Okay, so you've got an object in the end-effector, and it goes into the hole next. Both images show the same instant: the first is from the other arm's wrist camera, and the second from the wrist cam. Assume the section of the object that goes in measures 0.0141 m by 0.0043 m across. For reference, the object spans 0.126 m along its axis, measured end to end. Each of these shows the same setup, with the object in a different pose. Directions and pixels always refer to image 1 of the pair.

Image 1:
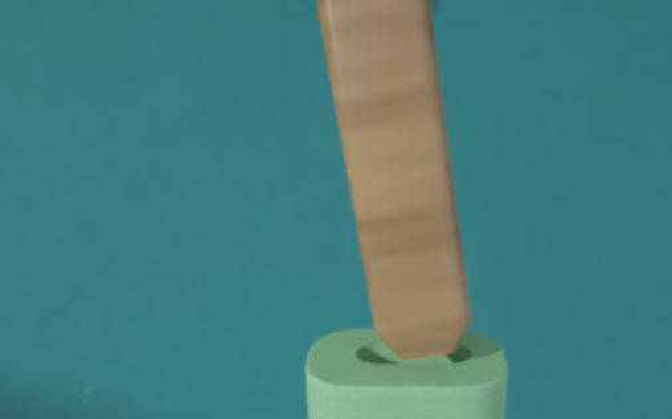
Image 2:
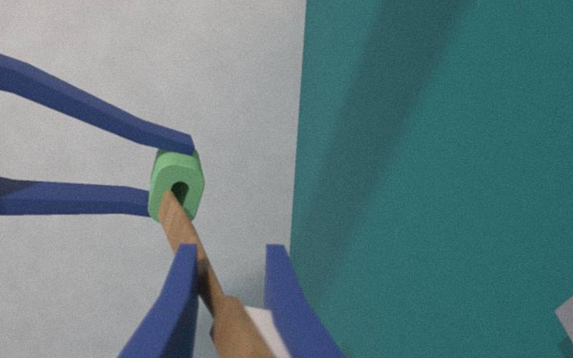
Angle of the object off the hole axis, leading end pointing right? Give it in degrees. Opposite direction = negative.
9
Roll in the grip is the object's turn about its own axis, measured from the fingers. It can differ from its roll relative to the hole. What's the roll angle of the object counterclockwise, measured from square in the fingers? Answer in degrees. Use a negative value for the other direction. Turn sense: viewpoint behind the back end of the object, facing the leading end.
-19
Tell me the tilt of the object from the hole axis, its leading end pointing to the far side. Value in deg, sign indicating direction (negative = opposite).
-6
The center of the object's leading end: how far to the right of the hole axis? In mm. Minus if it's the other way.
2.2
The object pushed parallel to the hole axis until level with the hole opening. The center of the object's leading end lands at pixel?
[427, 368]

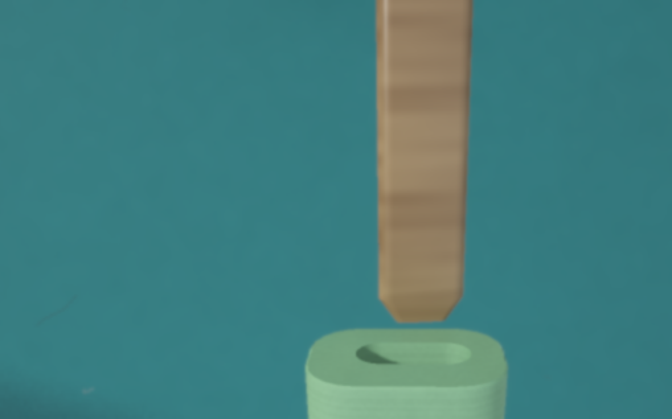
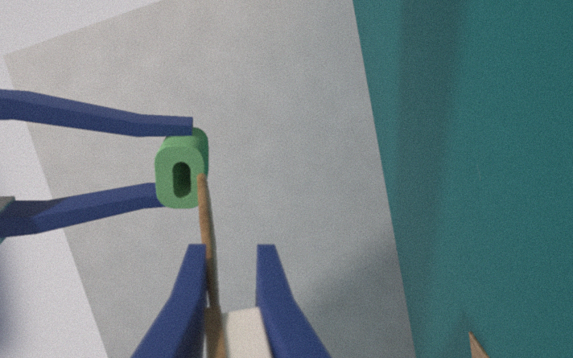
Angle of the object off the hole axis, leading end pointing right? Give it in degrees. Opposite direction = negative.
0
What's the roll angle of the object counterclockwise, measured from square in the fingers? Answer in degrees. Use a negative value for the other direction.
9
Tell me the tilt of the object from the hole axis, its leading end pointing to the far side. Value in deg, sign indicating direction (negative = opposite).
-5
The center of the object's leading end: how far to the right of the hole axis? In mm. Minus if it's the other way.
1.2
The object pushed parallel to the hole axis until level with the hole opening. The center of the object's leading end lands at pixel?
[420, 329]
